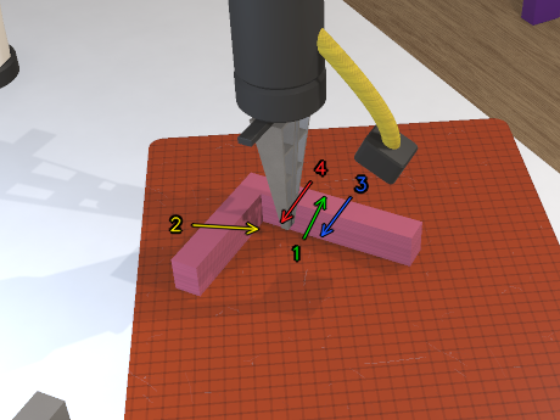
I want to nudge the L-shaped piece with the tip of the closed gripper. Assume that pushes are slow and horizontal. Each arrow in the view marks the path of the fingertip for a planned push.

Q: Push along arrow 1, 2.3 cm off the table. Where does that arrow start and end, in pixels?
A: From (304, 238) to (324, 197)

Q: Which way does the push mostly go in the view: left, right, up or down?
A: up

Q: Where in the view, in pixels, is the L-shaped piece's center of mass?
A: (286, 226)

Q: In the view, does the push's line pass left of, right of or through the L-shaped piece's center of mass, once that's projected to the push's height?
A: Right of it

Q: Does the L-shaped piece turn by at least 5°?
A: Yes.
